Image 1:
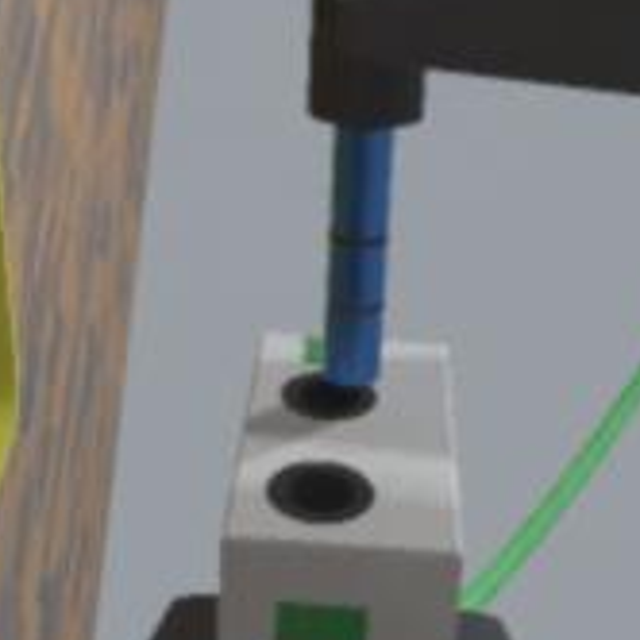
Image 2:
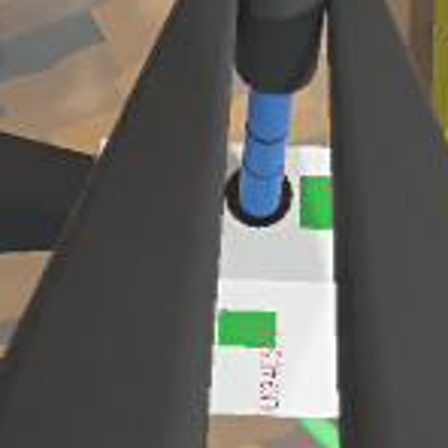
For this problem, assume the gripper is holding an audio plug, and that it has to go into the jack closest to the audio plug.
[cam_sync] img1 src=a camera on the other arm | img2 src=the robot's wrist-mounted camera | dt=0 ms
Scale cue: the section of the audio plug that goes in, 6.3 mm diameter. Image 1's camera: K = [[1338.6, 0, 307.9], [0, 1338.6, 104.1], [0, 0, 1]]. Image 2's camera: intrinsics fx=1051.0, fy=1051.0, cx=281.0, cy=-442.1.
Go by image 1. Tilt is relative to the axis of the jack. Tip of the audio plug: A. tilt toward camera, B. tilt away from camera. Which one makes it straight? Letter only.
B
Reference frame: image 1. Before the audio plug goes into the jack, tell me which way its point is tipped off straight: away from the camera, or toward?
Toward
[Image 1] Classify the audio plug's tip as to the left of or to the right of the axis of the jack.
right
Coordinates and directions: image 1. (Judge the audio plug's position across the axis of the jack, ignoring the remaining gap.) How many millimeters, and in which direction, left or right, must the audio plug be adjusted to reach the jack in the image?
2 mm, left
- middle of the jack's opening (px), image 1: (328, 395)
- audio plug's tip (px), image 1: (351, 380)
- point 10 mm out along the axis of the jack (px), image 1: (333, 312)
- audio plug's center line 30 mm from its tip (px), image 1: (365, 113)
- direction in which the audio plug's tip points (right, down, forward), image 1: [-0.04, 0.96, 0.26]
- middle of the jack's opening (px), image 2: (258, 193)
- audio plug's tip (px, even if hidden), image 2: (258, 199)
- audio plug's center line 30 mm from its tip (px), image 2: (275, 58)
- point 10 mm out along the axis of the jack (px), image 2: (260, 150)
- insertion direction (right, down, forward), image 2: [-0.04, 0.91, 0.41]
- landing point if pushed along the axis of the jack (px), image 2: (258, 208)
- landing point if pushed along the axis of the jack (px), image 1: (350, 396)
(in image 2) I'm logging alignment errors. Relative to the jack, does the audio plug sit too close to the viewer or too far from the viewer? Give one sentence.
It sits too close to the viewer.
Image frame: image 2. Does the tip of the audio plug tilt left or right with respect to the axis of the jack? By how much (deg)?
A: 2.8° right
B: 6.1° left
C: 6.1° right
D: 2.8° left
D
